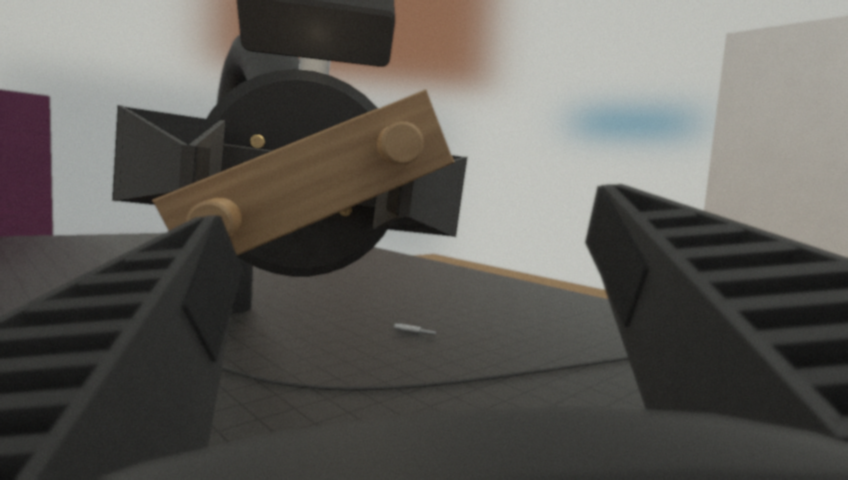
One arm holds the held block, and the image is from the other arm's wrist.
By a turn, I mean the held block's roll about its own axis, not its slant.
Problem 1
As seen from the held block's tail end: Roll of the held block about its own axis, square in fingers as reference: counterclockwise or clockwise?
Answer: clockwise
